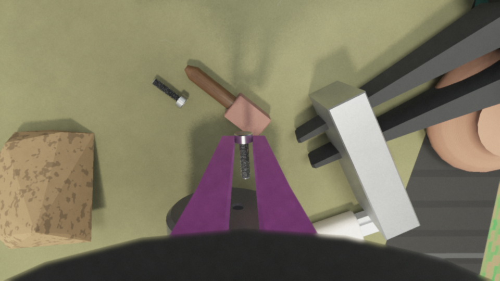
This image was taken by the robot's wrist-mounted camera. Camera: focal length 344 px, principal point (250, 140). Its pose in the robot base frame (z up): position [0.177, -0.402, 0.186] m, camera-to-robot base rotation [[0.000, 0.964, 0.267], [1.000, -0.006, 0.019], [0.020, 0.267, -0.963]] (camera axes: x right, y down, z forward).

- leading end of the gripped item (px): (245, 177)
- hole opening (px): (238, 206)
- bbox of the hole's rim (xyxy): [232, 203, 243, 208]
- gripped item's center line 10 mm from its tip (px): (244, 154)
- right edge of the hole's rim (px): (243, 206)
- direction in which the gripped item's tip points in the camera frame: [0.05, 0.96, 0.27]
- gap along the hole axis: 11.9 mm
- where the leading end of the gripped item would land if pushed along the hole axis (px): (245, 202)
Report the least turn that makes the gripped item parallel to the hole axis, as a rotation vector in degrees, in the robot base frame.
[0, 0, -3]
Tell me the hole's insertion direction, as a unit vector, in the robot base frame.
[1.00, 0.00, 0.00]
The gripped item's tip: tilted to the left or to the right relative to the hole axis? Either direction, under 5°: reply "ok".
ok
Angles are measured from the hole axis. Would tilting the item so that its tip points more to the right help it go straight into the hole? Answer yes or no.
no
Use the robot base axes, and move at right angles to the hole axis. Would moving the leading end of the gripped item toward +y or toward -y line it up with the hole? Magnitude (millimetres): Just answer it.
3.3 mm -y
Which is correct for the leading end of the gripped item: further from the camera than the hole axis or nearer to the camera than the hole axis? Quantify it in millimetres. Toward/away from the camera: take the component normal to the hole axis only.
3.2 mm further
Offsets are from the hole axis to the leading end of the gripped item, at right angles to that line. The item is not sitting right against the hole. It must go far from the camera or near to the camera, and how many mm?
Near to the camera, by 3.2 mm.
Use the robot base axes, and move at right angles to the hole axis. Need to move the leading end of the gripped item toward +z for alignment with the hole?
yes
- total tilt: 3°
